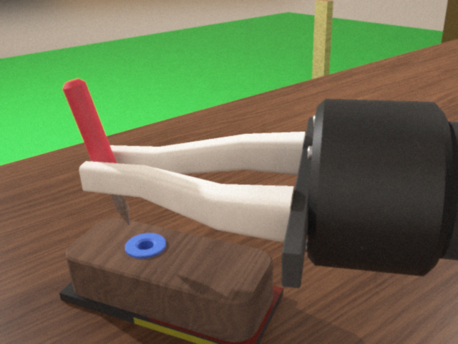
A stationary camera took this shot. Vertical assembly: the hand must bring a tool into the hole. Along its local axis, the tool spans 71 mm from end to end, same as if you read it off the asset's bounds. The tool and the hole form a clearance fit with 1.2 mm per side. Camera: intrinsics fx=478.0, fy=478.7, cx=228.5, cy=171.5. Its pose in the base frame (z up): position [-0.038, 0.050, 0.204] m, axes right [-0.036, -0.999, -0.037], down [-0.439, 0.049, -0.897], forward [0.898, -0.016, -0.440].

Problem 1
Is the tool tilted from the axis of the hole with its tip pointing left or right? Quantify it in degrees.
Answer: right, 12°

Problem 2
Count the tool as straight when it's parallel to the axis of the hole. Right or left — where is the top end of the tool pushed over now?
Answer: It is pushed over to the left.

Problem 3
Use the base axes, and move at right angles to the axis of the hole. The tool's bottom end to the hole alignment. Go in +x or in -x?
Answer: +x

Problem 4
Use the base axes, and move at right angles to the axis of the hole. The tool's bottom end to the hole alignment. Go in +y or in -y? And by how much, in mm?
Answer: -y, 5.5 mm

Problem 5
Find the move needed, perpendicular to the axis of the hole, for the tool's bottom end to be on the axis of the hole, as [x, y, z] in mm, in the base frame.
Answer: [5.1, -5.5, 0.0]

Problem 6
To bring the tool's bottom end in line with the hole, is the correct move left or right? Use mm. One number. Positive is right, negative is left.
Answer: 6.4

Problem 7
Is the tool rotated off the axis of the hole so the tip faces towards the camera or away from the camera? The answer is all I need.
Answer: towards

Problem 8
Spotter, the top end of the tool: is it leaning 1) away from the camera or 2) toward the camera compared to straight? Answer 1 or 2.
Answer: 1

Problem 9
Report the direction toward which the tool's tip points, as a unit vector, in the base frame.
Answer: [-0.08, -0.22, -0.97]

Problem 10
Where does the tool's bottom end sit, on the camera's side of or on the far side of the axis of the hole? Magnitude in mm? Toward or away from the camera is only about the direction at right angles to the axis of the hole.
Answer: camera's side, 3.9 mm

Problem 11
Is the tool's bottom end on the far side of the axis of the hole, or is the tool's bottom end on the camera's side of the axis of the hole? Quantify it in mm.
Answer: camera's side, 3.9 mm
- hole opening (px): (145, 243)
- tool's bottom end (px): (129, 224)
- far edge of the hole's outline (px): (144, 239)
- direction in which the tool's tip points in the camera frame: [0.26, 0.89, 0.36]

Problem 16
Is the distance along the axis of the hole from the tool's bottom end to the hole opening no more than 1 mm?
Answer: no
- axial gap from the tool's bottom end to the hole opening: 14.7 mm
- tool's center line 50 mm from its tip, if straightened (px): (114, 125)
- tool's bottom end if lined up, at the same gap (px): (142, 218)
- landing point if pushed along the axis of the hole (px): (132, 250)
